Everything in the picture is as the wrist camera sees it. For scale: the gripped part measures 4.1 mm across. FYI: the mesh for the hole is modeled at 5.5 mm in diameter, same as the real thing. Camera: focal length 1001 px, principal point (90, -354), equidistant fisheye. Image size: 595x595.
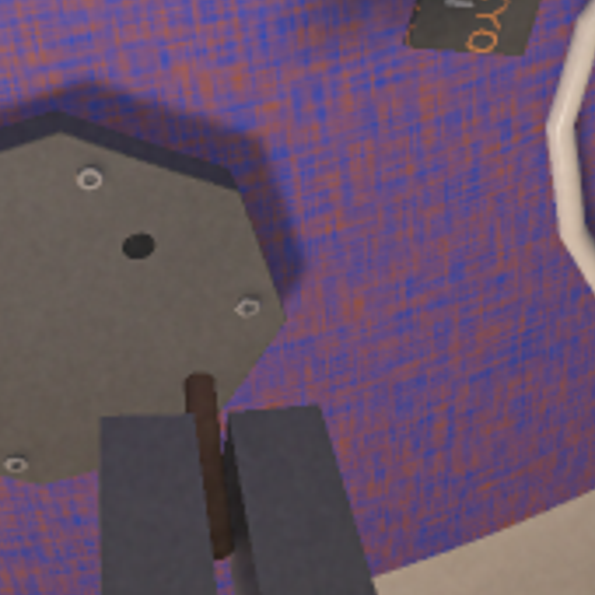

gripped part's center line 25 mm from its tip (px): (214, 533)
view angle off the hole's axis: 37°
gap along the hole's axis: 35 mm
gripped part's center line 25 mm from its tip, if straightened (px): (243, 509)
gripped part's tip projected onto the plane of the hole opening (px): (153, 239)
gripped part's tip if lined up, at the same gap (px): (180, 385)
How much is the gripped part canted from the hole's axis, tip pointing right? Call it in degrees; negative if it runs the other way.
9
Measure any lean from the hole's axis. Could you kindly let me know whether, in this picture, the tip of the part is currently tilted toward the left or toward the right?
The tip is tilted toward the right.
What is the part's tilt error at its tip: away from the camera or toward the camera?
The tip is off by 10° toward the camera.
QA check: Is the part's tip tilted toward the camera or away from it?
The tip is tilted 10° toward the camera.
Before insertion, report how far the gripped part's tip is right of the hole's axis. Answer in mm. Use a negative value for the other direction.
3
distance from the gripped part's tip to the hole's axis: 3 mm
